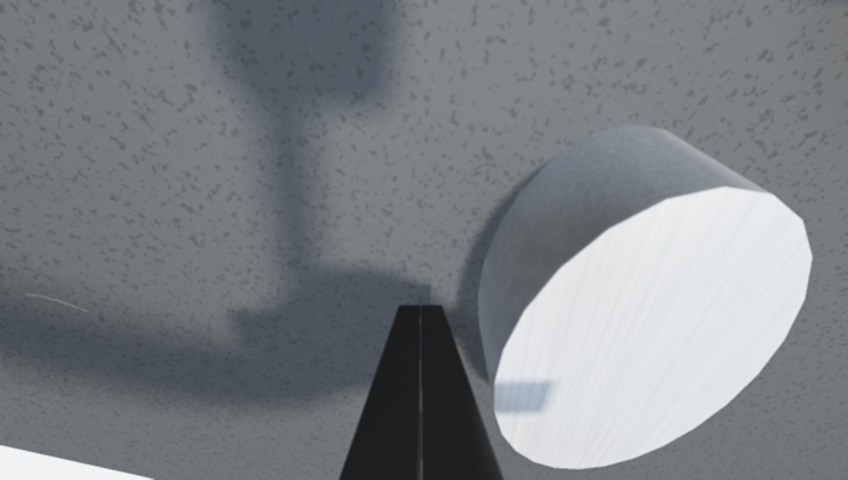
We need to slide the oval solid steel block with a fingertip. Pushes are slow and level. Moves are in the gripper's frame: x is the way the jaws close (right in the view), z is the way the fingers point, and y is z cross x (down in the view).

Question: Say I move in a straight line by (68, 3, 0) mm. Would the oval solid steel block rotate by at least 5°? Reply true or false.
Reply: false
